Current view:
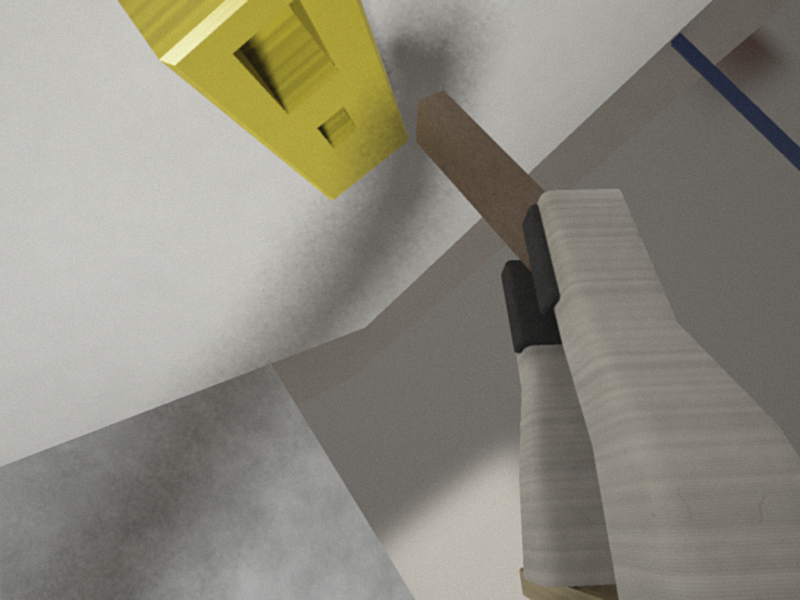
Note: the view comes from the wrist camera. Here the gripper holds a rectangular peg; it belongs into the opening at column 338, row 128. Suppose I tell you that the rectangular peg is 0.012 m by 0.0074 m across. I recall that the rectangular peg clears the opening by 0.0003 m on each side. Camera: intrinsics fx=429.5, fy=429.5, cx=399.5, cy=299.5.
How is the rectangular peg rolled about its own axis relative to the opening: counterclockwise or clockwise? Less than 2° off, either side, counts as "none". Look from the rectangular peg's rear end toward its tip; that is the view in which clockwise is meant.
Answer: Clockwise
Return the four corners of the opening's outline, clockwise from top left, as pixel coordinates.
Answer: (316, 128), (343, 106), (357, 129), (333, 148)
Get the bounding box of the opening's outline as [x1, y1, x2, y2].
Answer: [316, 106, 357, 148]
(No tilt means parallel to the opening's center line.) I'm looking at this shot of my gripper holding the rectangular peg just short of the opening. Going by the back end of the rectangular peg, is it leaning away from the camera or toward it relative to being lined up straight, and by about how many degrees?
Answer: Toward the camera, 16°
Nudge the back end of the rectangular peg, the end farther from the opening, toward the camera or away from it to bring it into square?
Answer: Away from it
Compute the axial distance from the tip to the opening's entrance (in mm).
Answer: 10 mm
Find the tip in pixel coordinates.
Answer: (429, 116)
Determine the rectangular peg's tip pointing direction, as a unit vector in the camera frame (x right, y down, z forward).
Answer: [-0.52, -0.76, 0.39]
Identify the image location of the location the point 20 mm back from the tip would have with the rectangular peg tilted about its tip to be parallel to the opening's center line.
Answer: (477, 178)
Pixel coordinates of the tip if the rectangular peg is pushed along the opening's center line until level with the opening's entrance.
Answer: (404, 85)
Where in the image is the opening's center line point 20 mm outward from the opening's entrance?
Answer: (385, 191)
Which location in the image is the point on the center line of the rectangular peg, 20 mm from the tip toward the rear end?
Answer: (476, 167)
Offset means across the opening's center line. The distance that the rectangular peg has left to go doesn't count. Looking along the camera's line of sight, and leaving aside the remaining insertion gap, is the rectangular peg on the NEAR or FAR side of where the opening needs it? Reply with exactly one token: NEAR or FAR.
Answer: FAR
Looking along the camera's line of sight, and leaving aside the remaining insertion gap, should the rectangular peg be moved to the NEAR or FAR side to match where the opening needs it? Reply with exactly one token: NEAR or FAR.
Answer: NEAR
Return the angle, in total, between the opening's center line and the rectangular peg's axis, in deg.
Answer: 16°
